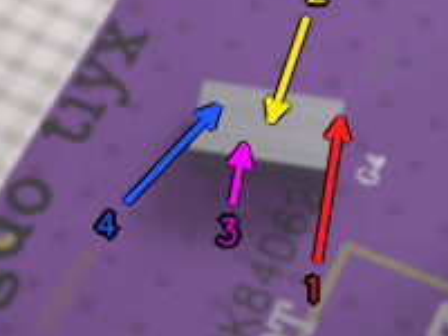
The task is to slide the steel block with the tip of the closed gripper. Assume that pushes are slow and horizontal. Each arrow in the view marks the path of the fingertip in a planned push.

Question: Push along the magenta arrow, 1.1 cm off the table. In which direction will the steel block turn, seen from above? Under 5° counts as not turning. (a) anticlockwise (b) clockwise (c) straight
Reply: b
